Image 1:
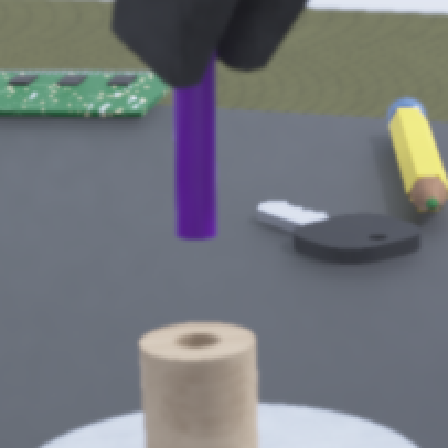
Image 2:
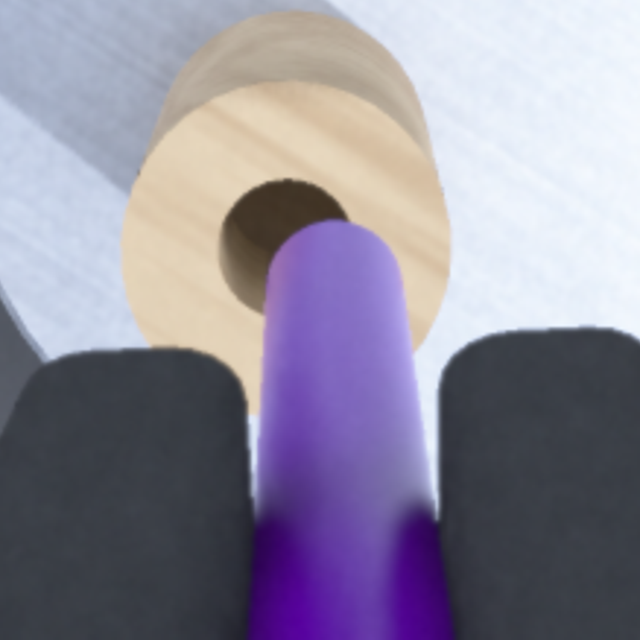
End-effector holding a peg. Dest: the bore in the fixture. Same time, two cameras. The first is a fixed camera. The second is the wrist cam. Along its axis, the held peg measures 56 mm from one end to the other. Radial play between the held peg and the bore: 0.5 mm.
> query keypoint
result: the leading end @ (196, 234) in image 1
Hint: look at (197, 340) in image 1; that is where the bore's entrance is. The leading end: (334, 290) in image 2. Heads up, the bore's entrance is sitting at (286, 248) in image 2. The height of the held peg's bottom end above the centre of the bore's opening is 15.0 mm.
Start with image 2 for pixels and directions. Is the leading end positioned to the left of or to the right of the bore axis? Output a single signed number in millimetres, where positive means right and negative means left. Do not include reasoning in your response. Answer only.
2
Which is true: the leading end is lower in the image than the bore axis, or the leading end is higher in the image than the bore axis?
higher
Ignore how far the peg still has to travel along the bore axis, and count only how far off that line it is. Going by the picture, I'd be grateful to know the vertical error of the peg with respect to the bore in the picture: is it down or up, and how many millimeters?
Up, 2 mm
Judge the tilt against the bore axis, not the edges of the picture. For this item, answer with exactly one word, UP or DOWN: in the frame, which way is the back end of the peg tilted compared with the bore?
DOWN
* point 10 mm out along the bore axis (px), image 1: (194, 273)
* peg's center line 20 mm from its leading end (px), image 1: (194, 97)
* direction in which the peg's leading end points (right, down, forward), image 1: [0.01, 0.94, 0.34]
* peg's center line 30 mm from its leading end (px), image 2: (347, 577)
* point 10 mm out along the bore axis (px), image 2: (283, 301)
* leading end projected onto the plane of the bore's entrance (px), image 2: (332, 212)
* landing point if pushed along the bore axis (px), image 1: (200, 334)
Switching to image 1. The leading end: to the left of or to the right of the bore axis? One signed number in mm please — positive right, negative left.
1
